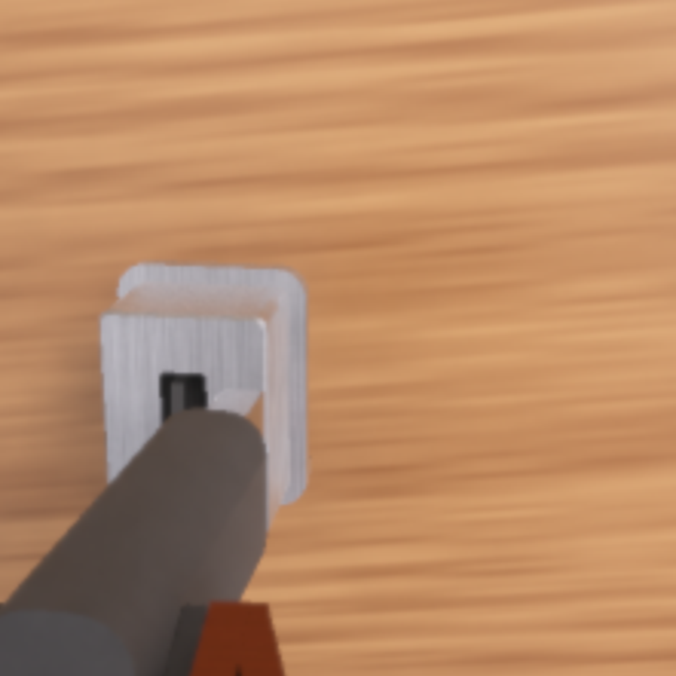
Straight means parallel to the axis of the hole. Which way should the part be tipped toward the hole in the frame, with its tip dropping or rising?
rising
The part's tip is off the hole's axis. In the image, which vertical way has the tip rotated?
Down
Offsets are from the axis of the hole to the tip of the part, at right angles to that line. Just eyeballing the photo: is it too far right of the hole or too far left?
It's too far right.
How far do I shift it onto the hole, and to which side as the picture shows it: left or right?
7.9 mm to the left
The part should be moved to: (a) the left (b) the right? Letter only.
a
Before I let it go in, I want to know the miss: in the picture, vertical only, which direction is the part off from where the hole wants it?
Up
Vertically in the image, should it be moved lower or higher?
Lower
